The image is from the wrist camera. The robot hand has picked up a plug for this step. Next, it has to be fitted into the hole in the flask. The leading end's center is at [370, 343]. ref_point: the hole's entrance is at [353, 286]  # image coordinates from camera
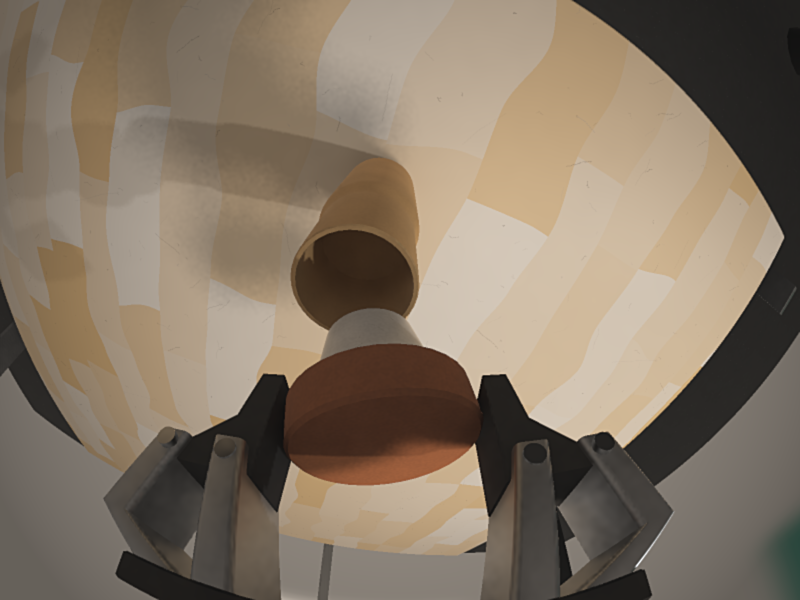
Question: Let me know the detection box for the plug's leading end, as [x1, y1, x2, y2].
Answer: [325, 308, 413, 371]

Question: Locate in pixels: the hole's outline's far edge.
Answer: [346, 333]

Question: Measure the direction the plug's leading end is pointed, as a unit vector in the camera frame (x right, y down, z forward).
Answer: [-0.16, -0.60, 0.78]

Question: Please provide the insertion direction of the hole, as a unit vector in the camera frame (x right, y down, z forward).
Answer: [0.01, -0.54, 0.84]

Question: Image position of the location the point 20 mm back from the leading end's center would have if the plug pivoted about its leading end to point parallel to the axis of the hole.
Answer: [364, 393]

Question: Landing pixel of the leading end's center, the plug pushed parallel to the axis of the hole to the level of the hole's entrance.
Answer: [371, 334]

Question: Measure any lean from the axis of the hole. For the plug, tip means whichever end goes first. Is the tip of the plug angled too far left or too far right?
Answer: Too far left

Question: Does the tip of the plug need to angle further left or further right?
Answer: Further right

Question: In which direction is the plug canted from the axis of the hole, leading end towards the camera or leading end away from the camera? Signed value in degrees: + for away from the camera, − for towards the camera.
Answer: -3

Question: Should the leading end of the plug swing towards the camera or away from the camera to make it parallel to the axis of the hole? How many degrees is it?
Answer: 3 deg away

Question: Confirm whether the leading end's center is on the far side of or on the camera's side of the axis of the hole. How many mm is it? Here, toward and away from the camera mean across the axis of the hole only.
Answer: 15.8 mm to the far side

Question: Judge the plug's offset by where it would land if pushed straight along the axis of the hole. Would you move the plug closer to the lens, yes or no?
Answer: Yes
